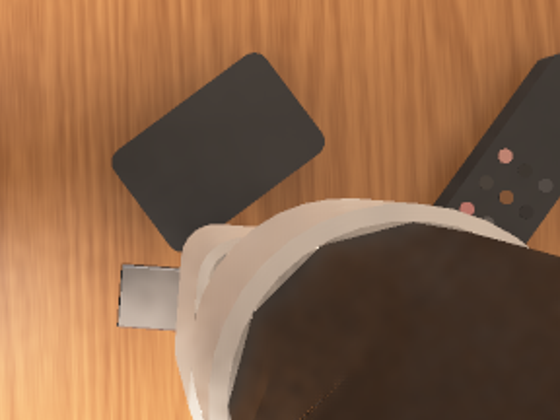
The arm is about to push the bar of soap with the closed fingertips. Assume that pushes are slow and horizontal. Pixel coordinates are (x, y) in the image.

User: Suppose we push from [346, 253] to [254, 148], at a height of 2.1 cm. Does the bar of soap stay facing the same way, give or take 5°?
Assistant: No
